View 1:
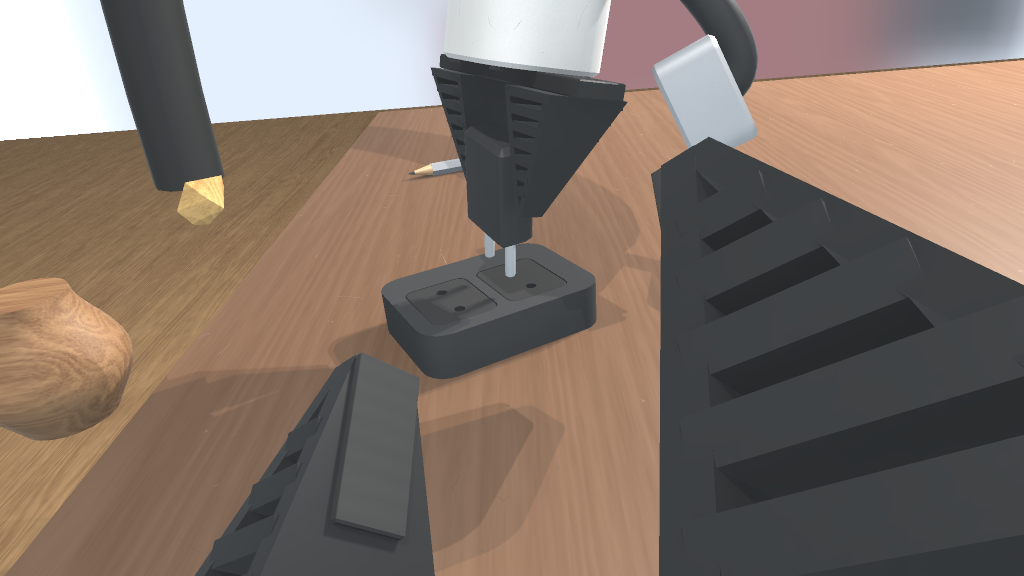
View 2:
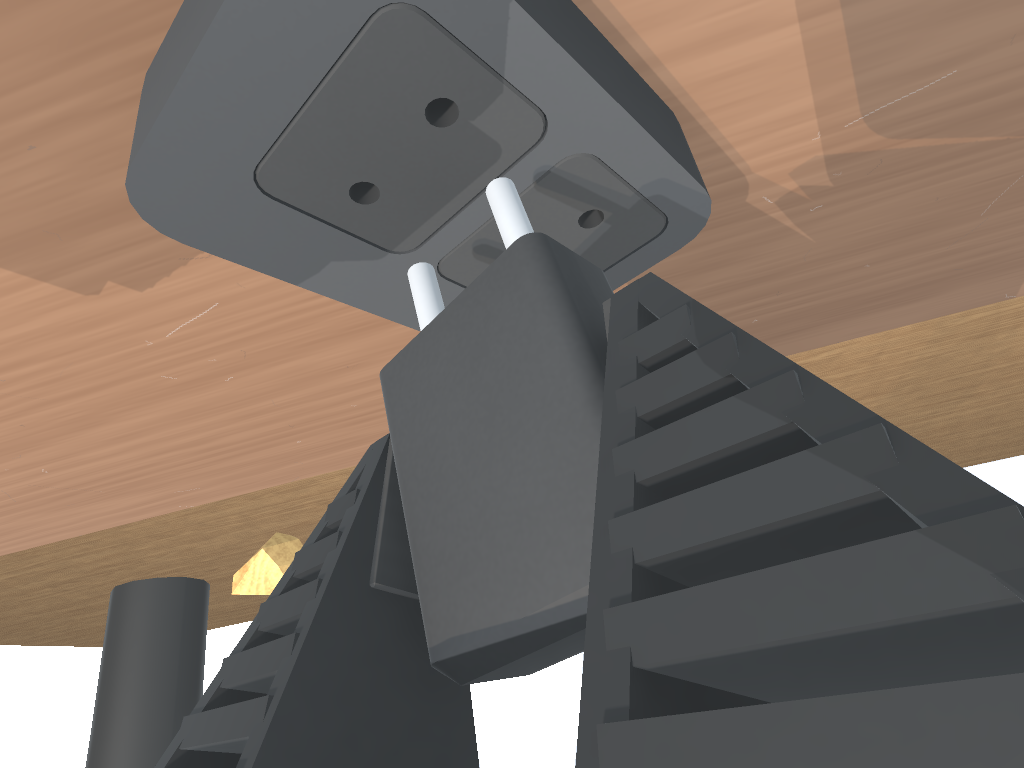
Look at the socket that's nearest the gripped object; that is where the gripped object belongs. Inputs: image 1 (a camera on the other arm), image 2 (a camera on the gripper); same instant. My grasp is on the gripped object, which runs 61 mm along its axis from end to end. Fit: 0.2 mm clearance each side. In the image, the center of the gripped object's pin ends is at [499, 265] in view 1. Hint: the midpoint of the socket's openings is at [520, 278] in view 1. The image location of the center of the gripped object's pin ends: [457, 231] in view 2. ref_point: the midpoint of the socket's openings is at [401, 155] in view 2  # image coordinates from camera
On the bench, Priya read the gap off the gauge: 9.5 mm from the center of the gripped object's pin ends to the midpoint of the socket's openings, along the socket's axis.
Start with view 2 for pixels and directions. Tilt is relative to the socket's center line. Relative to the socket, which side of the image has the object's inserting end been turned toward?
Left
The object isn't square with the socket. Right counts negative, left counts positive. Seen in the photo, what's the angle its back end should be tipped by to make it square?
5.8°
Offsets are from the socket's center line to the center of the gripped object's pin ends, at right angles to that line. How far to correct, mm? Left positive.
7 mm
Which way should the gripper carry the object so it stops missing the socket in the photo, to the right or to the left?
It should carry it to the left.
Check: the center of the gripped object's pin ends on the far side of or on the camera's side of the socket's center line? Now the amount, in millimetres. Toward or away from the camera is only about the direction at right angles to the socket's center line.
7 mm to the far side
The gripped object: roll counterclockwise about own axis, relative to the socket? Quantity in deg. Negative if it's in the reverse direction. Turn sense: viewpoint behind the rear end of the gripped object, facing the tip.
0.0
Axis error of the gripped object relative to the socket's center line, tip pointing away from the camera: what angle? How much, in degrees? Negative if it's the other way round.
6.1
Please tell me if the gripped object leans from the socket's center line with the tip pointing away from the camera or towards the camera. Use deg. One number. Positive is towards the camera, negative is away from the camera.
-6.1
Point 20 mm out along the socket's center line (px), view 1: [517, 238]
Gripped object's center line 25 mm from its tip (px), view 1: [499, 215]
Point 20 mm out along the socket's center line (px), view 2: [412, 260]
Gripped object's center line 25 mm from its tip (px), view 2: [497, 358]
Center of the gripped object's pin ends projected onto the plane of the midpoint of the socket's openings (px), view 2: [450, 185]
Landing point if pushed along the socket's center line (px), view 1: [501, 284]
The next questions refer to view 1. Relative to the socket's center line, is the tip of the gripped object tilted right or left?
Left
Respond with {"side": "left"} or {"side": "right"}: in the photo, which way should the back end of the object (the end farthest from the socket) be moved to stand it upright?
{"side": "left"}
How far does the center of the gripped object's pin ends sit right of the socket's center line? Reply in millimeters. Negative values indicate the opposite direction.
-9
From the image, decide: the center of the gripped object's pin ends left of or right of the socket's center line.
Left
